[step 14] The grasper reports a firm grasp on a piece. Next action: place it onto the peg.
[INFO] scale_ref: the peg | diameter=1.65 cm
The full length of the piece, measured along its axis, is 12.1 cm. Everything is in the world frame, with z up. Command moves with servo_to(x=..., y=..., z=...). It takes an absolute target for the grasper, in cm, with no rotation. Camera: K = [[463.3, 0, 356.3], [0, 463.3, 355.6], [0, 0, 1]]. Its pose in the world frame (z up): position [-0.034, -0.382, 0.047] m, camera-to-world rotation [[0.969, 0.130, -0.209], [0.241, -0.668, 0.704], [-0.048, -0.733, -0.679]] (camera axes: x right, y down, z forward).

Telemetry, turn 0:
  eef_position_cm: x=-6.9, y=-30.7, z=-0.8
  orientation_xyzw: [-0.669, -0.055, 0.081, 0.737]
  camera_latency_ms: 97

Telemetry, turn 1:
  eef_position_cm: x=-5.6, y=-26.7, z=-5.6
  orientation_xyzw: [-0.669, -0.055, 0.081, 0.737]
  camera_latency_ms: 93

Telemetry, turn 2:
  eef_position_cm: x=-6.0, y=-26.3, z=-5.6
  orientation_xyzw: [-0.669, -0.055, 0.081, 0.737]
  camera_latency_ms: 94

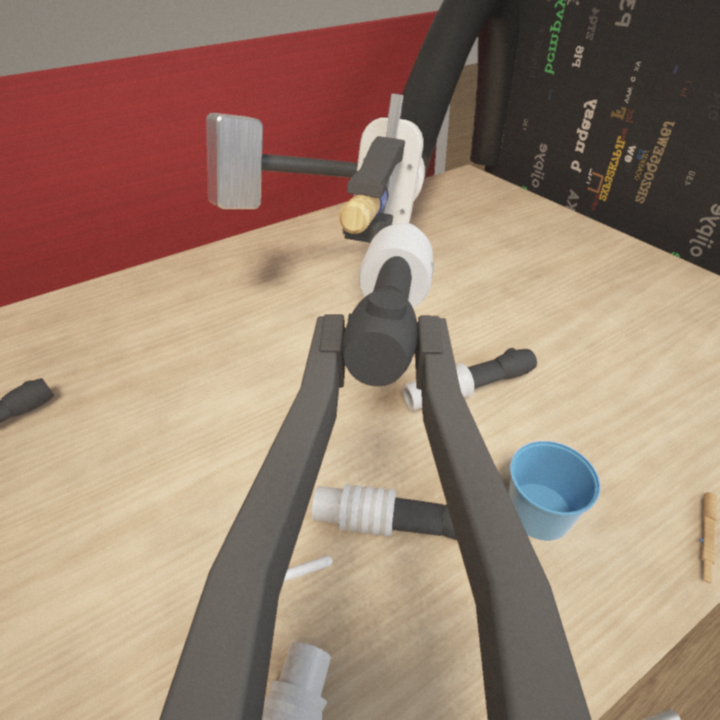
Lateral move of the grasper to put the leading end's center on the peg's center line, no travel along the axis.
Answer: servo_to(x=-8.7, y=-26.2, z=-4.4)
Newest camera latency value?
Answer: 94 ms
